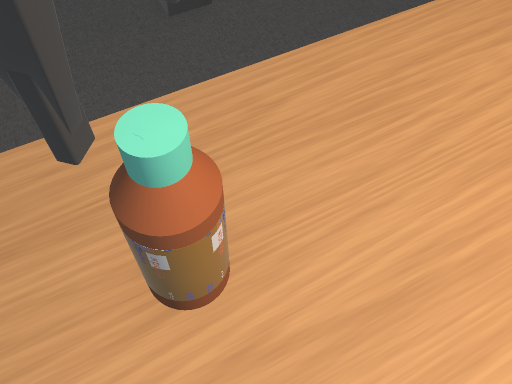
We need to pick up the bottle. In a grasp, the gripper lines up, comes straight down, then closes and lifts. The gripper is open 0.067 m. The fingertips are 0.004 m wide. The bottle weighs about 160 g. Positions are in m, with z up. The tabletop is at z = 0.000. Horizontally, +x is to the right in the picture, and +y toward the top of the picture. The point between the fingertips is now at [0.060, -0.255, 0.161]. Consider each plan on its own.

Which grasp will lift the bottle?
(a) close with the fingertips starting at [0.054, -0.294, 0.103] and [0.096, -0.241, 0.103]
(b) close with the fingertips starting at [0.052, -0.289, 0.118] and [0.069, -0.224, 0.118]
(b)

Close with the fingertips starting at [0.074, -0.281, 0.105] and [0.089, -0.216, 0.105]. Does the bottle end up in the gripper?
No.

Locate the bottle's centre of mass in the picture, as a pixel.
[176, 225]

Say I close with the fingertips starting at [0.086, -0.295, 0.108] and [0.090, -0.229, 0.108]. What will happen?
The fingers miss it, and close on air.

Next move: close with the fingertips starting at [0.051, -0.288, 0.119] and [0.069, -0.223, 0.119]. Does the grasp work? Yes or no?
Yes

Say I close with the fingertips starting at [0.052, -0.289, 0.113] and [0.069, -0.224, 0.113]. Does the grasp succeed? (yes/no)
yes

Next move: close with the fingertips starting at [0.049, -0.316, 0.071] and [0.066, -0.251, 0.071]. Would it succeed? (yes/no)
no

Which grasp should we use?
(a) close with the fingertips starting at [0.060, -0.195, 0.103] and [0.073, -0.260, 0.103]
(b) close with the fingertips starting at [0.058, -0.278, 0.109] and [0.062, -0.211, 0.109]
(b)

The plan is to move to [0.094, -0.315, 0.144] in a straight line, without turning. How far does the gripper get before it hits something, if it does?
All the way
